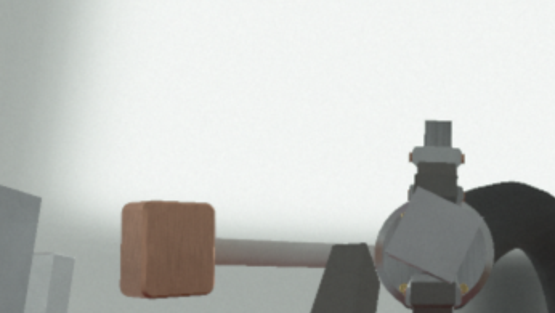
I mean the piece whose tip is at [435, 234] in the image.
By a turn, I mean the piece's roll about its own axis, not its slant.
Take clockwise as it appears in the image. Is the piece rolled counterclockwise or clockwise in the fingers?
clockwise
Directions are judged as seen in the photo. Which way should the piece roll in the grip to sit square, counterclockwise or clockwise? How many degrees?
24 degrees counterclockwise
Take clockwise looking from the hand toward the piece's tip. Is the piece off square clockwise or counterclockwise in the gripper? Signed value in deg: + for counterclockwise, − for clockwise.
24
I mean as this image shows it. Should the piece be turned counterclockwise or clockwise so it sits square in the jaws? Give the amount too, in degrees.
24 degrees counterclockwise
